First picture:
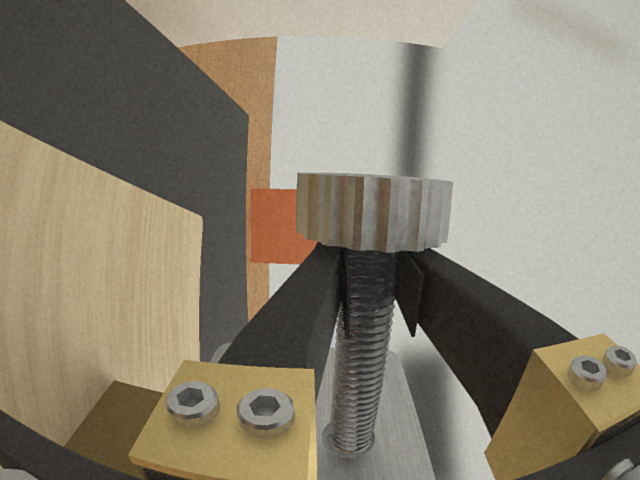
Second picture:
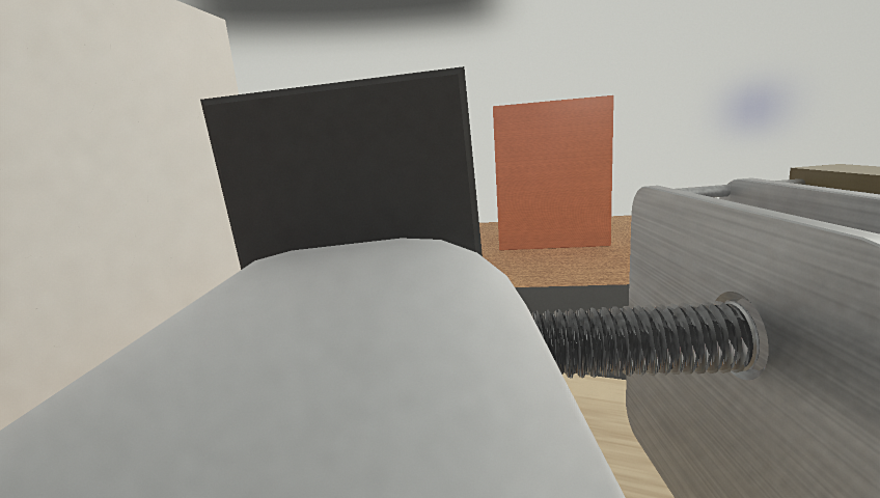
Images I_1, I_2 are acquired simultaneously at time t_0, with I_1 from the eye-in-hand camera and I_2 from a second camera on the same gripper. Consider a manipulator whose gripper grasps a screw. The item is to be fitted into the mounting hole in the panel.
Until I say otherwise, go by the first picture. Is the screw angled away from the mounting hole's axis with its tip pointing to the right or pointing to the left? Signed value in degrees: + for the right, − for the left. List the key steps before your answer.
Tip at (350, 438)
50 mm back along its center line: (361, 354)
If it were straight, that would be at (362, 358)
The difference has a component of 1.5 px to the left
At about 2.73 px/mm, that's 1.5 / 2.73 = 0.5 mm
Its back end leans asin(0.5 / 50) = 1° that way, so its tip points to the right
=> 1

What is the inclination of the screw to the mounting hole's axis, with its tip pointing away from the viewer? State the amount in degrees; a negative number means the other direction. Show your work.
Tip at (350, 438)
50 mm back along its center line: (361, 354)
If it were straight, that would be at (362, 358)
The difference has a component of 4.7 px away from the viewer
At about 1.66 px/mm, that's 4.7 / 1.66 = 2.8 mm
Its back end leans asin(2.8 / 50) = 3° that way, so its tip points toward the viewer
=> -3

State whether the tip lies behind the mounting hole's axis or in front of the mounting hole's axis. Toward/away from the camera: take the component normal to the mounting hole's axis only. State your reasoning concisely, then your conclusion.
The first picture: tip at (350, 438), mounting hole at (348, 436)
The second picture: tip at (738, 335), mounting hole at (736, 334)
Let g be the gap along the axis, d the offset away from the first picture's camera, and s the offset to the right in the first picture
s ≈ 1.0 mm
In the first picture it looks -1.0 mm out along the axis: 0.6 g + 0.8 d = -1.0
In the second picture it looks -0.4 mm out along the axis: 0.85 g + 0.41 d - 0.32 s = -0.4
Solving: g = 0.8 mm, d = -1.8 mm
=> in front
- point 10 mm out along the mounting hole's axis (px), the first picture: (350, 424)
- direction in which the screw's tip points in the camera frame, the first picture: [-0.03, 0.97, 0.23]
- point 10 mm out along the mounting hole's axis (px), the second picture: (700, 337)
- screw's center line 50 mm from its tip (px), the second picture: (557, 343)
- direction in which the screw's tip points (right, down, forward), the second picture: [0.99, -0.06, -0.08]
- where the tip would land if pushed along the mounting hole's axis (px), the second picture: (740, 335)
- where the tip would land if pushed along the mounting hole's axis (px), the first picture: (350, 439)

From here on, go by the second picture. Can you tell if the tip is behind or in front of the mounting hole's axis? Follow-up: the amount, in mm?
in front, 1.9 mm
